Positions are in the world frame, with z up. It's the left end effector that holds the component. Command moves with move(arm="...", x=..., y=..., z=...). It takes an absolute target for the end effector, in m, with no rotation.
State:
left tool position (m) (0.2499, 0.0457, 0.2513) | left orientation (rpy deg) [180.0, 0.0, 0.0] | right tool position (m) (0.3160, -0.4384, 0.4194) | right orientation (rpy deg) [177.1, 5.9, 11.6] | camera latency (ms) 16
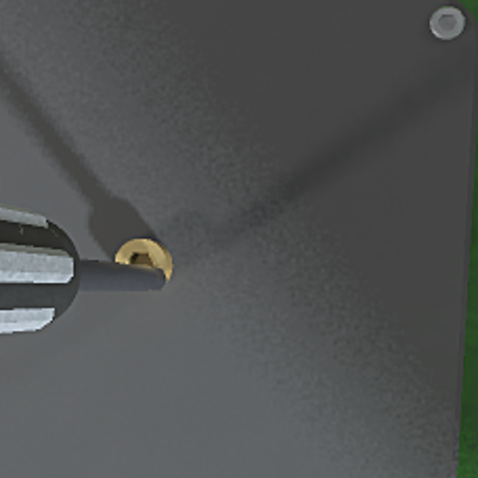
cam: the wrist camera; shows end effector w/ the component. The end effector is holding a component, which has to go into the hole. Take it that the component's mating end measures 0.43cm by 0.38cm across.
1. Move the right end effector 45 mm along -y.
move(arm="right", x=0.3160, y=-0.4834, z=0.4194)
